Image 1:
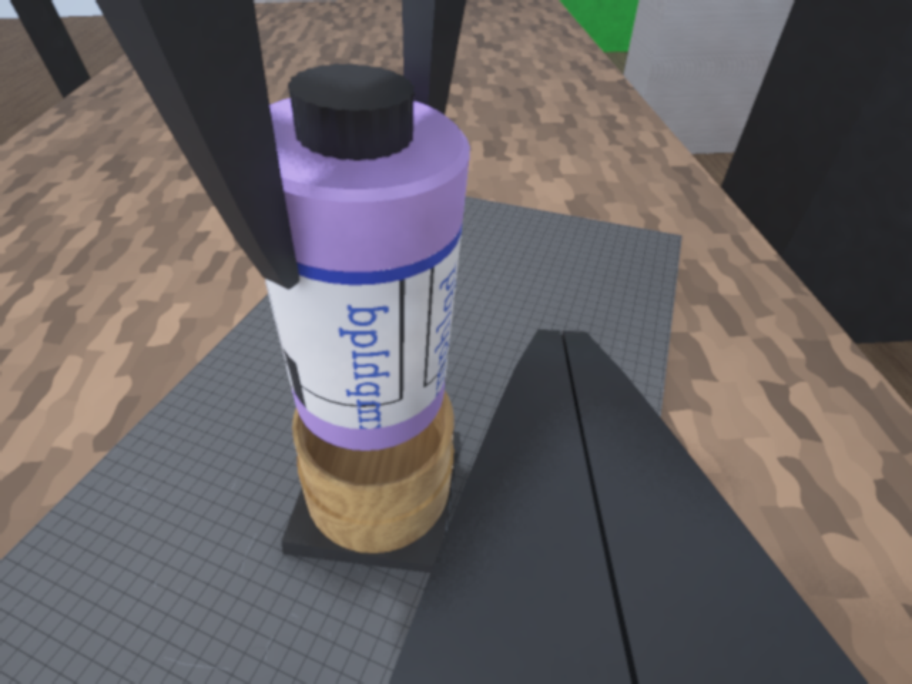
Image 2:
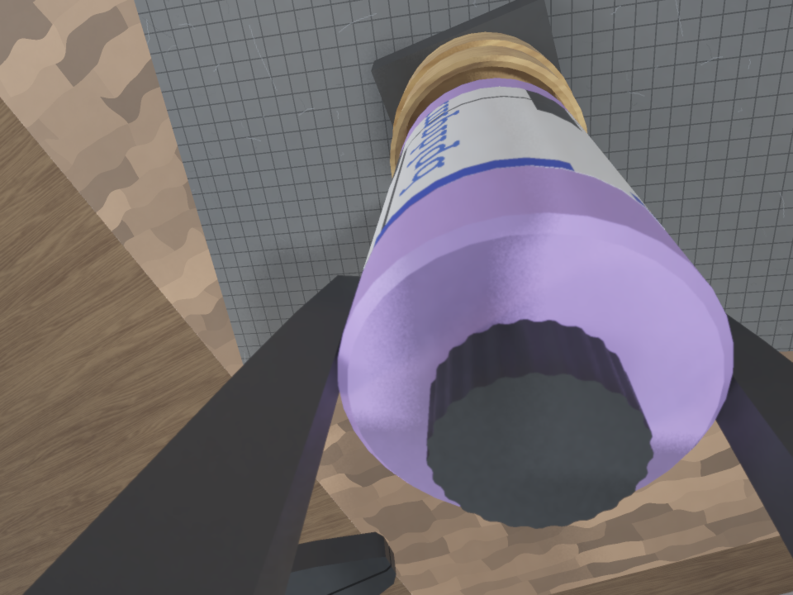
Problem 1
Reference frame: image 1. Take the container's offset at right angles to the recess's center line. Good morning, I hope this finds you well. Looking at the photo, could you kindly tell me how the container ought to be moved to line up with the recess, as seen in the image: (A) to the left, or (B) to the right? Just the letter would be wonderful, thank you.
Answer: B
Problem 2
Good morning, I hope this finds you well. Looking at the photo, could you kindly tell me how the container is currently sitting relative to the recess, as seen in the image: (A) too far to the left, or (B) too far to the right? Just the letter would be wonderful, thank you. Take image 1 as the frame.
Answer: A
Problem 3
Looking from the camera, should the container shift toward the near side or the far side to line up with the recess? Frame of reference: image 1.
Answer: Near side
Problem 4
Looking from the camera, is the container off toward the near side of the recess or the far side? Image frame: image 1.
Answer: Far side
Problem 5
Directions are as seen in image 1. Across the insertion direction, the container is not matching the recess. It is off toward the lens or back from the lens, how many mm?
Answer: Back from the lens, 1 mm.
